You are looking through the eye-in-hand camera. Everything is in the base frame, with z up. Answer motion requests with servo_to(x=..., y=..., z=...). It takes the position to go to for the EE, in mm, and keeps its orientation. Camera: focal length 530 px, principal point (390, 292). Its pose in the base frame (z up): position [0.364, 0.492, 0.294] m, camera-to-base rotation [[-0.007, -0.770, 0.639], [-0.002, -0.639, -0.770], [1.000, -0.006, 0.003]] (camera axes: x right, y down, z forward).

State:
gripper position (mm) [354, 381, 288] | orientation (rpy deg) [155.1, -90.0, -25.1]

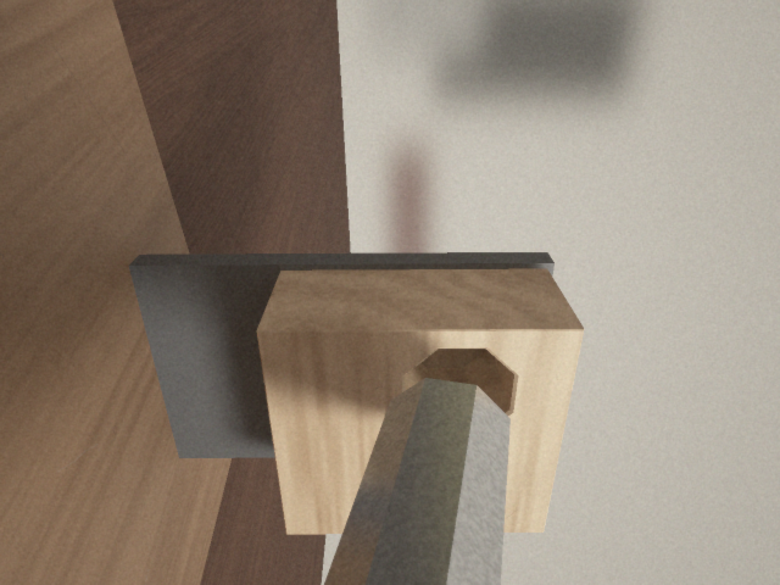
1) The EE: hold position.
servo_to(x=354, y=381, z=288)
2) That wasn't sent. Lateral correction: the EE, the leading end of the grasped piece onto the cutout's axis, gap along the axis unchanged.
servo_to(x=353, y=378, z=294)
